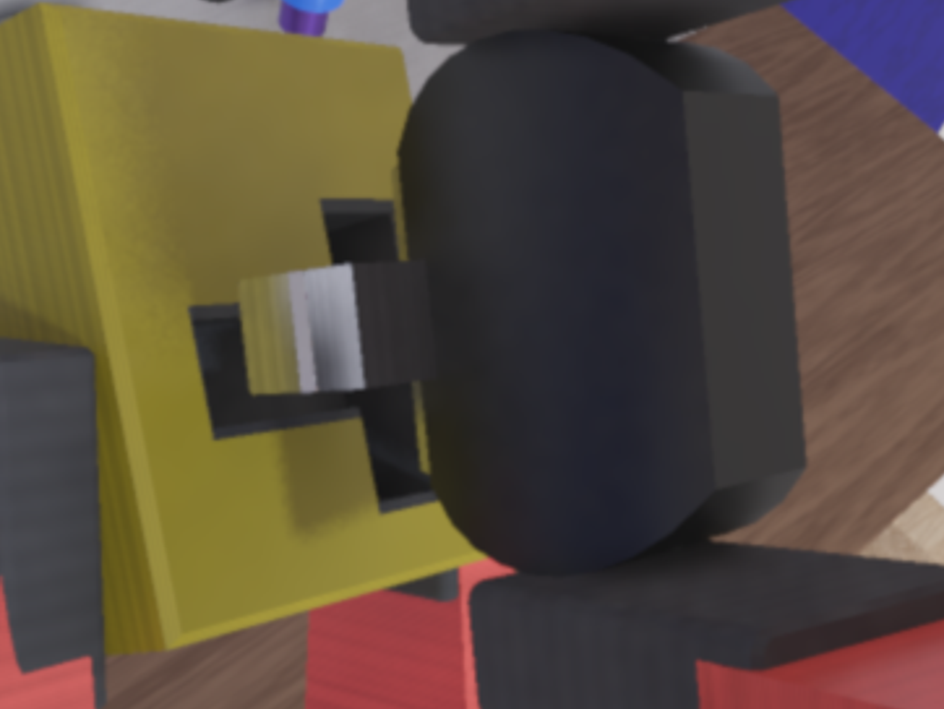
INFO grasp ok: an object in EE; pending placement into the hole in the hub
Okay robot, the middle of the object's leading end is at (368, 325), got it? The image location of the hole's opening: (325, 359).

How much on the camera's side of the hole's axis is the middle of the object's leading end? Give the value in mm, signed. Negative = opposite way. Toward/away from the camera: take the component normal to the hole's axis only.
4

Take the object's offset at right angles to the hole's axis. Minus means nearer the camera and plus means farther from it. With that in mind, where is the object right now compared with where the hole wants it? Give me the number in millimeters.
-4 mm

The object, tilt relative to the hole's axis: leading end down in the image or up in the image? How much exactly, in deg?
6° up

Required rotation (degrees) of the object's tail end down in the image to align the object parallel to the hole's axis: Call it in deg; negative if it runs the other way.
-6

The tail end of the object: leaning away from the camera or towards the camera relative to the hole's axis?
Towards

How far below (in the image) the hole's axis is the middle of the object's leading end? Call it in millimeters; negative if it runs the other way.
-2

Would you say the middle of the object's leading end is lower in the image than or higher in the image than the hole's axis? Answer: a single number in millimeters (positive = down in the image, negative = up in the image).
-2
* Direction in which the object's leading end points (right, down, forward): [-0.70, -0.01, 0.71]
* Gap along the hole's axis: 9 mm
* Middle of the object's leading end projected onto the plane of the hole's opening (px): (289, 346)
